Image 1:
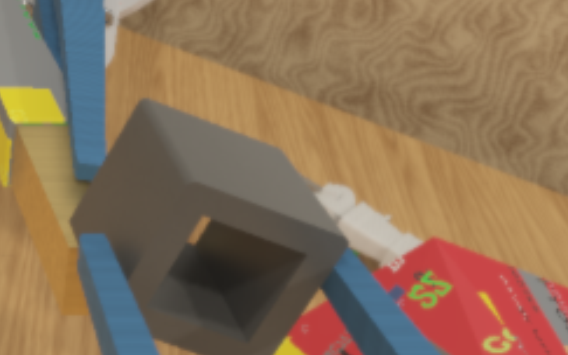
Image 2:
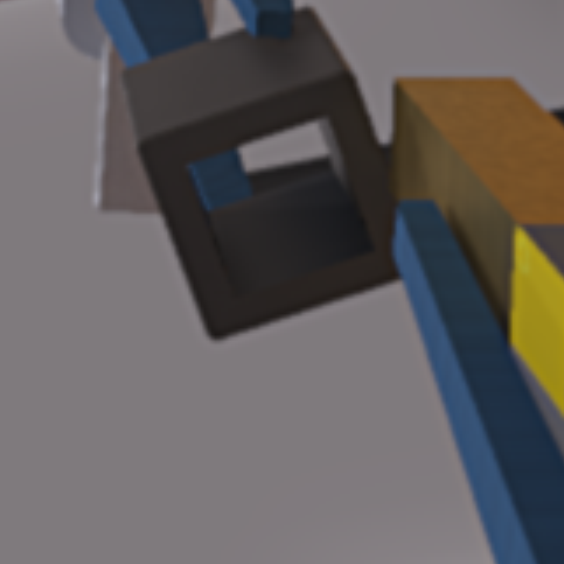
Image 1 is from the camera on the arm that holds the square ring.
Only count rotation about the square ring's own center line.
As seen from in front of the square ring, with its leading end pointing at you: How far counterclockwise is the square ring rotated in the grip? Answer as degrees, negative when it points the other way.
23.2
